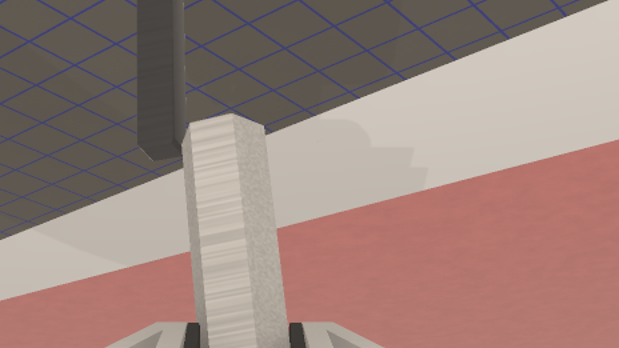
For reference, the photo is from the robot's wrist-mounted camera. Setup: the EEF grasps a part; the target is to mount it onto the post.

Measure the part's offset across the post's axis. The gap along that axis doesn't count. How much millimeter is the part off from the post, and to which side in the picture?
9.4 mm to the right
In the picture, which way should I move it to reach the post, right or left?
left
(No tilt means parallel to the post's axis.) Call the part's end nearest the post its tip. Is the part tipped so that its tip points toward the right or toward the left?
Its tip points toward the left.
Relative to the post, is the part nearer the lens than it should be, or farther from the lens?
Nearer
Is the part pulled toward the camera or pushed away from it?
pulled
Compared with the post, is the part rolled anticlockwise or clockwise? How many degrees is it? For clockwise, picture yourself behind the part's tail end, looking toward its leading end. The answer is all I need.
Clockwise, 1°
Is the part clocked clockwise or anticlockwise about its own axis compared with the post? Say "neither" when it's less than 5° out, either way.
neither
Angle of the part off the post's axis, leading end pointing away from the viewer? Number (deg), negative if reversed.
1
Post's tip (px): (162, 152)
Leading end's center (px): (222, 133)
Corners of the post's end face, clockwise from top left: (140, 148), (171, 142), (183, 156), (152, 161)
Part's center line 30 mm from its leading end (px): (241, 321)
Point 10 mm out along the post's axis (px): (162, 210)
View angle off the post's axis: 64°
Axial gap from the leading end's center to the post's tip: 0.8 mm
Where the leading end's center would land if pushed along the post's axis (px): (222, 128)
